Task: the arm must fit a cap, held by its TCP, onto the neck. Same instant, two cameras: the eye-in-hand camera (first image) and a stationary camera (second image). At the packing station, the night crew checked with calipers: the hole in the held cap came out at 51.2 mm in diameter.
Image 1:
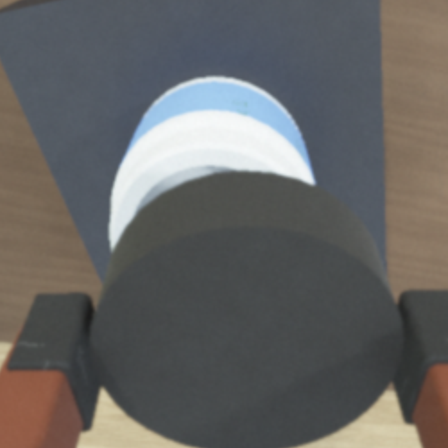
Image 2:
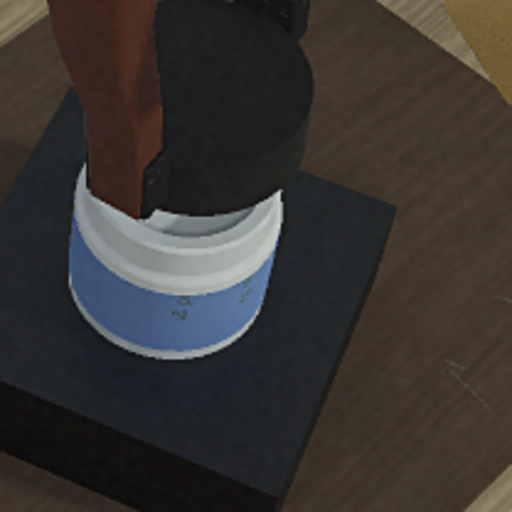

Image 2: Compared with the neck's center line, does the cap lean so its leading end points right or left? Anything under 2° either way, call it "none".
Right
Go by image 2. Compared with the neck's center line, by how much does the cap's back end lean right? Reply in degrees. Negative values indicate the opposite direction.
-4
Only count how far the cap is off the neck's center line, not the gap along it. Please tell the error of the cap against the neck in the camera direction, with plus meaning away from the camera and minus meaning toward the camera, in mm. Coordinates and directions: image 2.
-8.7 mm
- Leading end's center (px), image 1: [247, 301]
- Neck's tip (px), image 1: [215, 250]
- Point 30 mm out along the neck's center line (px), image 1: [210, 323]
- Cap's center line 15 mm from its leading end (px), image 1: [248, 352]
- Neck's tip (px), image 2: [183, 171]
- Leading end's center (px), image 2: [195, 128]
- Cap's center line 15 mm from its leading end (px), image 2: [198, 88]
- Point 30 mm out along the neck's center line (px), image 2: [196, 97]
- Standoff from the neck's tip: 28.6 mm
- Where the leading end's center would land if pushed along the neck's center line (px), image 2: [183, 198]
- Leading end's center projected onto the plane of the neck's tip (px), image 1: [245, 233]
